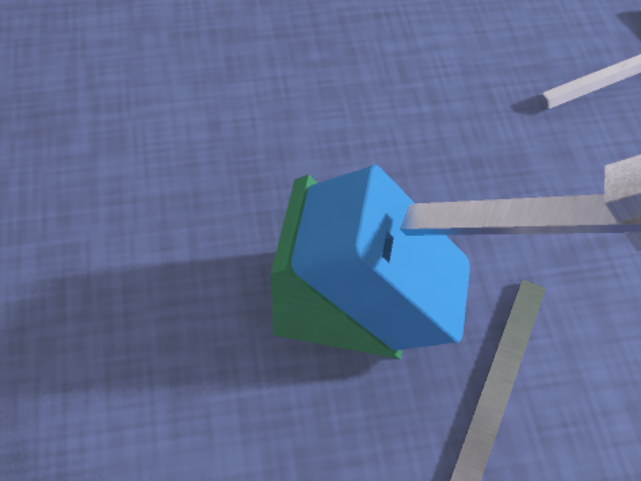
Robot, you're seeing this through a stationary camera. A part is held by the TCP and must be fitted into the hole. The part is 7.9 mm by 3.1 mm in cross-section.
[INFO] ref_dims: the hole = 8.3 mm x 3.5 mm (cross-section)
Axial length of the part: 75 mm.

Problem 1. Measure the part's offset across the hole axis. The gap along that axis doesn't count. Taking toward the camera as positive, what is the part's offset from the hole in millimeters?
-4.3 mm

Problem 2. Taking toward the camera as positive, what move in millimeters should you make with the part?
4.3 mm

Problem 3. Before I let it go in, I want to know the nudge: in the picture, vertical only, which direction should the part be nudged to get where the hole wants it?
Down

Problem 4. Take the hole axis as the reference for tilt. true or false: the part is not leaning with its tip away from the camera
false

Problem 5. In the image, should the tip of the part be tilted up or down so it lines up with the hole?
down

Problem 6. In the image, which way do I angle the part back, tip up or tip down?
Tip down
